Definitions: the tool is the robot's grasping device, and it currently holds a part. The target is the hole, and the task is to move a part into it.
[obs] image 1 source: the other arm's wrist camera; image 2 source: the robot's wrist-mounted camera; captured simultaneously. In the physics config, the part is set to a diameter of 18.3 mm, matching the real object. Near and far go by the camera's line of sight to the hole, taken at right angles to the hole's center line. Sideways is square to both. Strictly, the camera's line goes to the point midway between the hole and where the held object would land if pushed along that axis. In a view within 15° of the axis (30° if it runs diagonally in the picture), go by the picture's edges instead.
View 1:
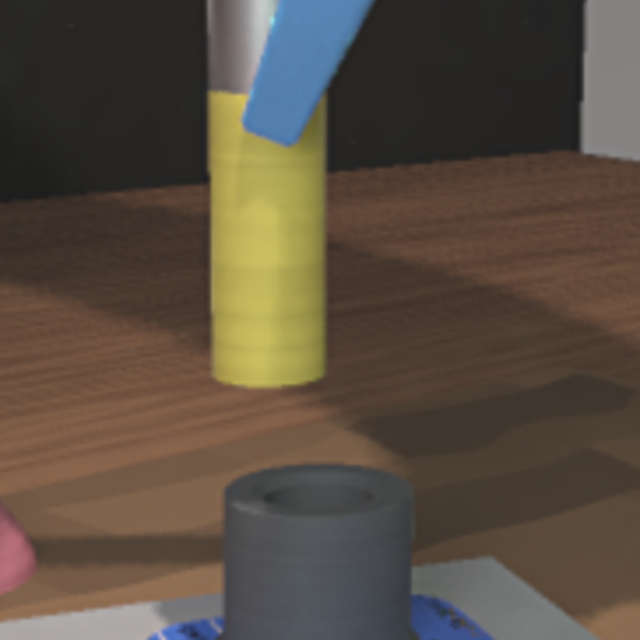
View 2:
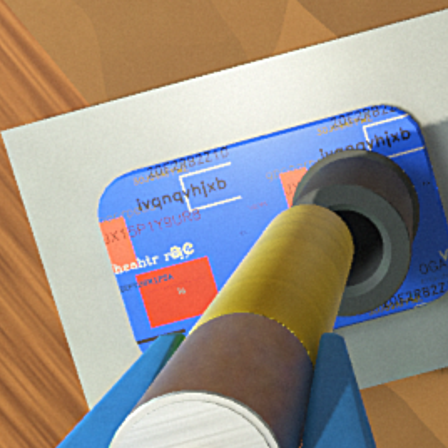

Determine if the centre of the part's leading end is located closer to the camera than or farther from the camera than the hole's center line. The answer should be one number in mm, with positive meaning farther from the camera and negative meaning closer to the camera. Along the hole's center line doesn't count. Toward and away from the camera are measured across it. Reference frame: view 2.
-6.4
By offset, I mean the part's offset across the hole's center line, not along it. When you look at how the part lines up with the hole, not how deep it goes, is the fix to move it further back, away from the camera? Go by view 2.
Yes
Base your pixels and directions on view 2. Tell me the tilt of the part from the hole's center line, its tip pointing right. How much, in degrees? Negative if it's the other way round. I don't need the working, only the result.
0
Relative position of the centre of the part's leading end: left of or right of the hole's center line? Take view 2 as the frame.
Left
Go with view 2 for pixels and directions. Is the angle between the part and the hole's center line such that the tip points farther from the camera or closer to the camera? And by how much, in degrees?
Farther, 1°
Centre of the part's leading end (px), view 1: [269, 375]
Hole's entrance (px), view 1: [319, 488]
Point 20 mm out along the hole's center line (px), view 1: [320, 376]
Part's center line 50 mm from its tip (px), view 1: [267, 76]
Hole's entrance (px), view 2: [343, 251]
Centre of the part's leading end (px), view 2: [307, 248]
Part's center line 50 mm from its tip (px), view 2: [237, 393]
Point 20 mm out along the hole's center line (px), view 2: [332, 287]
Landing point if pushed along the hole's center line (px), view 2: [323, 215]
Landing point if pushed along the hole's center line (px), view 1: [268, 498]
